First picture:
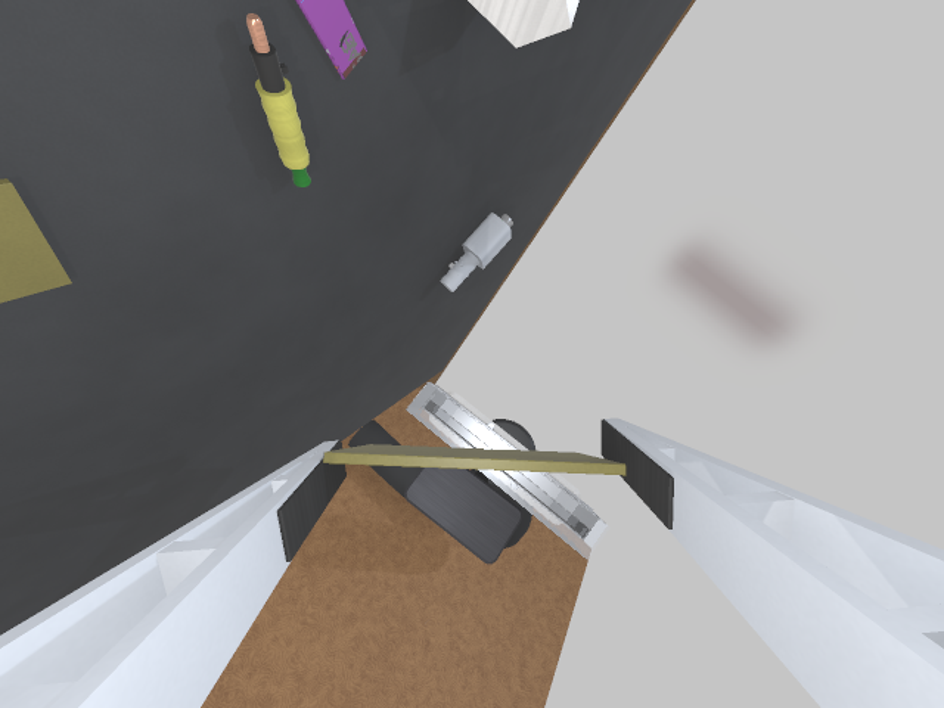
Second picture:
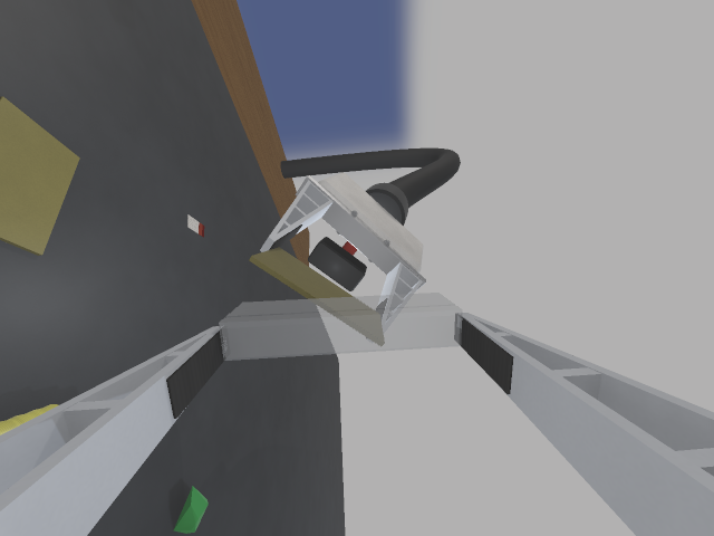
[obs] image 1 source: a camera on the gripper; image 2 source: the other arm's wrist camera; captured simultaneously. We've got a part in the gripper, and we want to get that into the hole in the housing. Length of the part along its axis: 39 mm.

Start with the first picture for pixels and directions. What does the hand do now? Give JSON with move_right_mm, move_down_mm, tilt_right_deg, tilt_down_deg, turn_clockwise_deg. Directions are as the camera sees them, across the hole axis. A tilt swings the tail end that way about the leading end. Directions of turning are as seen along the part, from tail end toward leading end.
{"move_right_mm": 9.6, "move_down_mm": 4.6, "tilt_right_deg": -4, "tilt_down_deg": -3, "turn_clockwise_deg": 36}
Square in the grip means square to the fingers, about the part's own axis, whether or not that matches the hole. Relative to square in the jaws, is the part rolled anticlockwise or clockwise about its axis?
clockwise
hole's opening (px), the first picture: (503, 465)
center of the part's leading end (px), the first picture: (473, 452)
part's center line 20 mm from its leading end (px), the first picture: (474, 457)
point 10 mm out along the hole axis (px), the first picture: (503, 467)
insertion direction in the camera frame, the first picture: [0.07, 0.20, 0.98]
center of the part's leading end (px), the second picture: (318, 302)
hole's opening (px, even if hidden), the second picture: (343, 312)
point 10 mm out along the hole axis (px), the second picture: (342, 305)
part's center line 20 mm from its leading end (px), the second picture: (324, 291)
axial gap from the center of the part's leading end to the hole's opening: 7.4 mm
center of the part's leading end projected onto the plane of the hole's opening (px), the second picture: (317, 308)
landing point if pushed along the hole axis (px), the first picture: (475, 451)
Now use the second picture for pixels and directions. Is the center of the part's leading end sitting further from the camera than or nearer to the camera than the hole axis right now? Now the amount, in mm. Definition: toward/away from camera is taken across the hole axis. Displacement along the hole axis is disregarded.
0.9 mm nearer
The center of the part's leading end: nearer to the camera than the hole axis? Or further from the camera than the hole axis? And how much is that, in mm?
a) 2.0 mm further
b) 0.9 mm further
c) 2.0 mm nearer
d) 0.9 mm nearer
d
